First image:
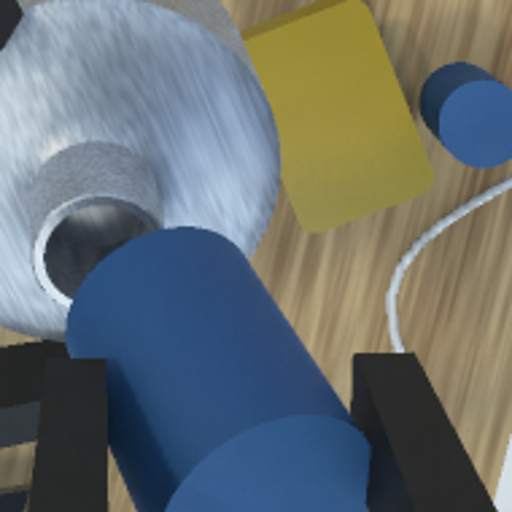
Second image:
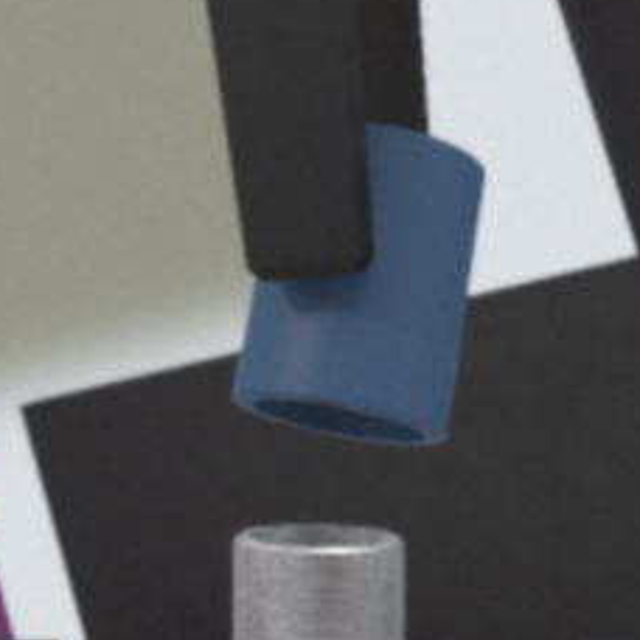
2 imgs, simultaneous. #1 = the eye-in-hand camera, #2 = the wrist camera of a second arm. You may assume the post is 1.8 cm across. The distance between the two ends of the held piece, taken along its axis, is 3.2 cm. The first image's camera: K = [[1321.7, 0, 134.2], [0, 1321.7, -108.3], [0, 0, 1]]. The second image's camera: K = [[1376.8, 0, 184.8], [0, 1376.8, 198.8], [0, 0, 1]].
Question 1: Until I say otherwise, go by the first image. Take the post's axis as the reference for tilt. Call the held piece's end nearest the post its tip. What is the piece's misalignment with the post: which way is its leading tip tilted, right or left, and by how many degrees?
Left, 14 degrees

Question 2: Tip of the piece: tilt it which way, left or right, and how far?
14° to the right

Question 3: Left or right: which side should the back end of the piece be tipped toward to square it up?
Left

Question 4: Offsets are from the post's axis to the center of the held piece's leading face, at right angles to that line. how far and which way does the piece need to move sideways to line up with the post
6.5 mm left

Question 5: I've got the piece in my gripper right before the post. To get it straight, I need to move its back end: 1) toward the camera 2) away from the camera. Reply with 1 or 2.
1

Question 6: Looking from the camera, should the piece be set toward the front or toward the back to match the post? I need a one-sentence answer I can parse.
It should be set toward the front.

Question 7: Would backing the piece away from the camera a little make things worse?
Yes

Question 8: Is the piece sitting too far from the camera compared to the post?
Yes
